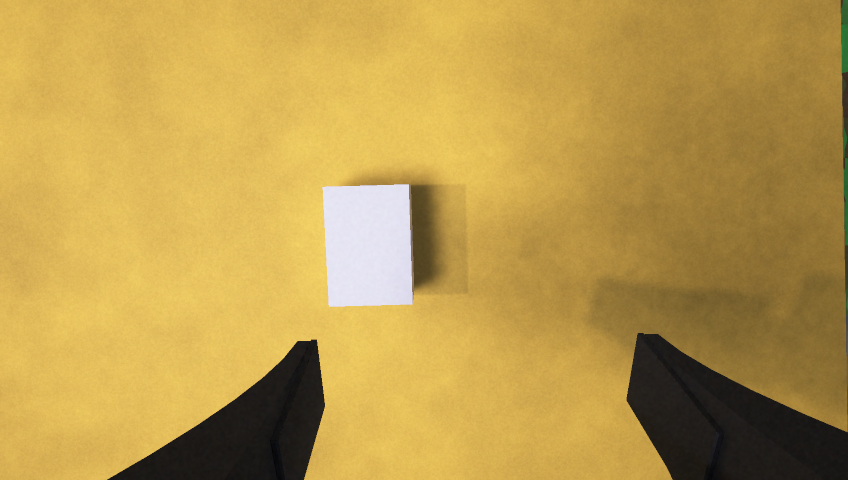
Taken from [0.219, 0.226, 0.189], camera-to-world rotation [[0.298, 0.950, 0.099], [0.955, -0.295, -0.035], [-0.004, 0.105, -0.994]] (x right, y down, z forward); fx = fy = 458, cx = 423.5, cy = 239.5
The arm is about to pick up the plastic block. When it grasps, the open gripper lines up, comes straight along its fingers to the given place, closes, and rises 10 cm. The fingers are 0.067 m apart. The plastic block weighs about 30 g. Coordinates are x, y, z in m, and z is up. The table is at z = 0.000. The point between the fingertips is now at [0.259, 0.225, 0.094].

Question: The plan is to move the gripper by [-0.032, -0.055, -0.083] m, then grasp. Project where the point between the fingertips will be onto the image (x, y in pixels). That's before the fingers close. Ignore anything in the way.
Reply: [296, 253]

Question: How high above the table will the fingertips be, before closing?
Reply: 0.011 m

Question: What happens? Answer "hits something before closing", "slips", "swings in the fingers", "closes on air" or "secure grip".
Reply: hits something before closing

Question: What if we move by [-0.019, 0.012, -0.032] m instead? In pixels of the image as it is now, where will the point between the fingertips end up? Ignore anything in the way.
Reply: [484, 253]

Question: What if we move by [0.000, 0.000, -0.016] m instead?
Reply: [469, 345]

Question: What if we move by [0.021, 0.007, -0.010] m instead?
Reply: [524, 423]
